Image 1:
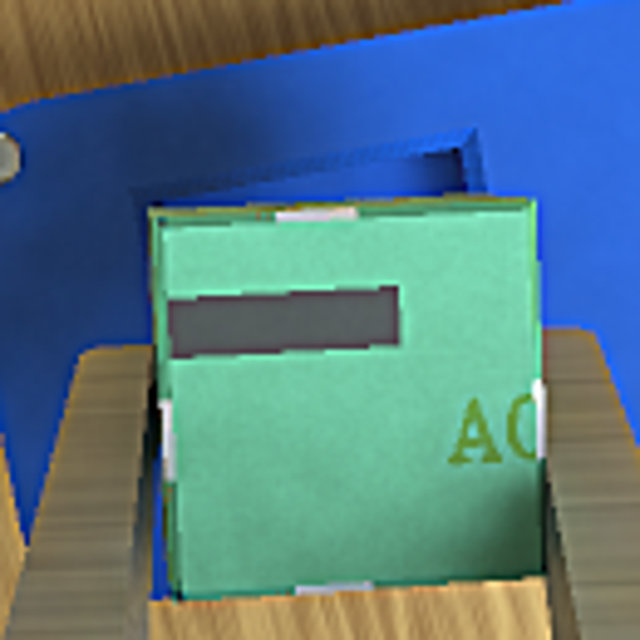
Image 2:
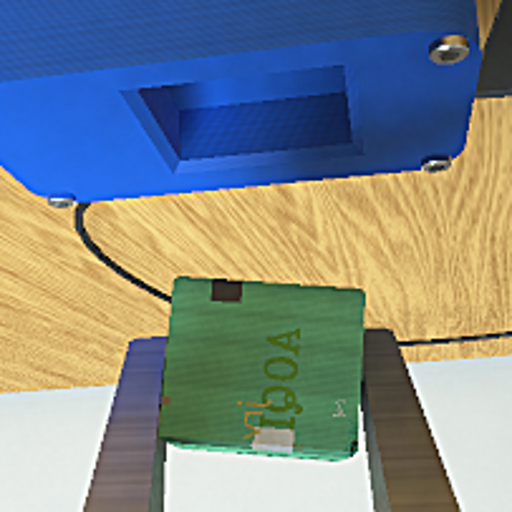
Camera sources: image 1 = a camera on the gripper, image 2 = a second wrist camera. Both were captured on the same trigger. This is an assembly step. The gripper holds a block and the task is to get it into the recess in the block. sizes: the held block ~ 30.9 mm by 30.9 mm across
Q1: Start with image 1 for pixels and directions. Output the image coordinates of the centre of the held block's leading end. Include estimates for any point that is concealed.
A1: [317, 364]

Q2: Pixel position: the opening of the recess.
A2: [333, 329]

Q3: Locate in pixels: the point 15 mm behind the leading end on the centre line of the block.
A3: [336, 383]

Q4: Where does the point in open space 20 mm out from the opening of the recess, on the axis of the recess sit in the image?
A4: [334, 355]

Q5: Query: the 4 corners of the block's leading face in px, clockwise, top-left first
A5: [156, 219], [463, 203], [476, 507], [171, 526]

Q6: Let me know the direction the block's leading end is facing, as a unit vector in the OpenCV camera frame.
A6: [-0.07, -0.05, 1.00]

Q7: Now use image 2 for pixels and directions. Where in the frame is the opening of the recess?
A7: [252, 126]

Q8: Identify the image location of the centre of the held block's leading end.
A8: [269, 299]

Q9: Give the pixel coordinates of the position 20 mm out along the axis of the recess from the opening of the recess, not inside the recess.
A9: [257, 229]

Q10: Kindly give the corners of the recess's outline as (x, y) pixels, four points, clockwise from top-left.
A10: [133, 94], [343, 70], [353, 152], [180, 169]

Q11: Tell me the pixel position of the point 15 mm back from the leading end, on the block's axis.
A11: [262, 383]

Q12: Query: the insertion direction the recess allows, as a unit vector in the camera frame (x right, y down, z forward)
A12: [-0.03, -0.97, 0.24]

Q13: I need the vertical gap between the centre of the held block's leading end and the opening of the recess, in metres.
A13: 0.0329

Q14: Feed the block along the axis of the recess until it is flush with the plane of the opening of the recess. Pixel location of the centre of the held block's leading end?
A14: [261, 128]

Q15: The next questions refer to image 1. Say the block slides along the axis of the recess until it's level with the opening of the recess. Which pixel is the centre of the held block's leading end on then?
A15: [318, 320]

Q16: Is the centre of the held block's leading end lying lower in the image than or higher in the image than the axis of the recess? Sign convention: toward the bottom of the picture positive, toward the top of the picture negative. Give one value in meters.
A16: -0.0011

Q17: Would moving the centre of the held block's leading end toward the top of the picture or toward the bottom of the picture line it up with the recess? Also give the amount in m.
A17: 0.0011 m down

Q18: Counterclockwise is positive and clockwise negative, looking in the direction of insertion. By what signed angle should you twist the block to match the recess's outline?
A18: +8°

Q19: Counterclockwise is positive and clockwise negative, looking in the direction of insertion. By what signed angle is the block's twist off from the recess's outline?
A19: -8°

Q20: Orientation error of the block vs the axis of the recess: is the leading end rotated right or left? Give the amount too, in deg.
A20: 7 degrees left

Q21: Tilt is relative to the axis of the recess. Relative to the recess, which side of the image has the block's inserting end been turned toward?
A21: Left

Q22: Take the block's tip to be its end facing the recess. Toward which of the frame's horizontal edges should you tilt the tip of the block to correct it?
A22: Toward the top edge

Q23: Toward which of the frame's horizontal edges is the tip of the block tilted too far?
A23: Toward the bottom edge
